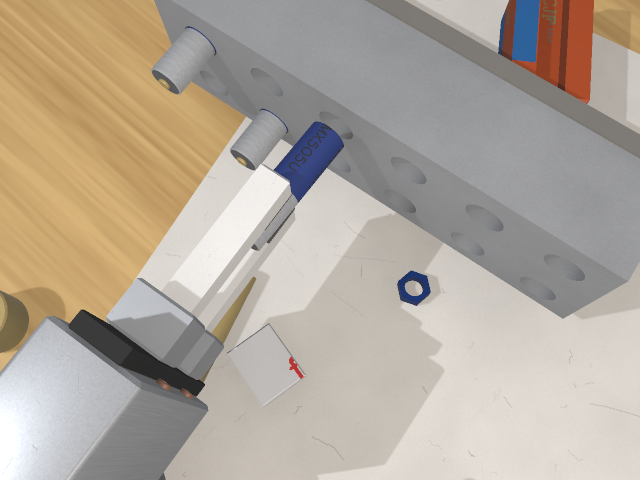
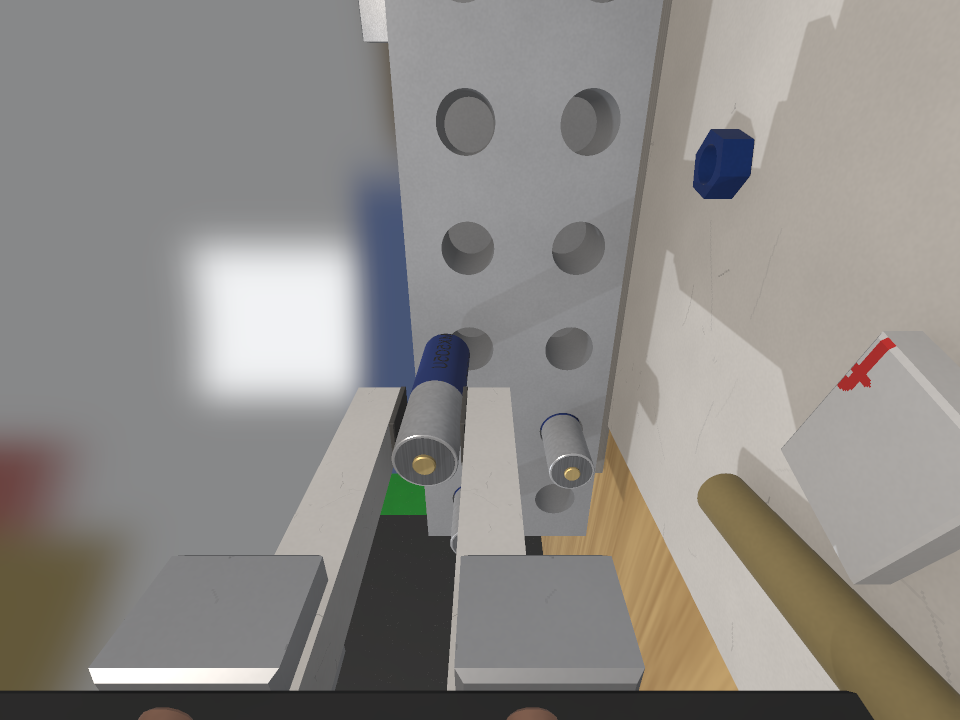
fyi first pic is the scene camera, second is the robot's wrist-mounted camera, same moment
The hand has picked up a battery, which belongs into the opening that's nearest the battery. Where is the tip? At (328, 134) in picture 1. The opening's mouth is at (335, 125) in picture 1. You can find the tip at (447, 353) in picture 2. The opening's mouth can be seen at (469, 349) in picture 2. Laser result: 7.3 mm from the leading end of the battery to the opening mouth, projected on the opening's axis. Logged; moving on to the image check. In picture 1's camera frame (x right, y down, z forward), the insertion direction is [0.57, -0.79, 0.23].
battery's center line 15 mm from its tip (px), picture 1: (303, 164)
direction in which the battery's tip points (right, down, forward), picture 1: [0.60, -0.76, 0.24]
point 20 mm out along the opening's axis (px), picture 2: (467, 378)
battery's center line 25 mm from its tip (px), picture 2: (438, 398)
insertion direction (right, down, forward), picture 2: [0.00, -0.46, 0.89]
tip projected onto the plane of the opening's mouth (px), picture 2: (448, 344)
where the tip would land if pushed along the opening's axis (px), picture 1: (340, 119)

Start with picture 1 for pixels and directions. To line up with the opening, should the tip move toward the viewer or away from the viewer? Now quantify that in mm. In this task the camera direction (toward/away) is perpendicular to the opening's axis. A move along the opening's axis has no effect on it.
7.0 mm away

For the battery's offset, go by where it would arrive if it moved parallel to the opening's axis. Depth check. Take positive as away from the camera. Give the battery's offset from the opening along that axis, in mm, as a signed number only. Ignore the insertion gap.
-7.0

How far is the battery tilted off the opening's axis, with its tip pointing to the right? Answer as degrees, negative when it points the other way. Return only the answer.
2

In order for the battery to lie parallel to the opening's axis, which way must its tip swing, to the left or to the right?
left
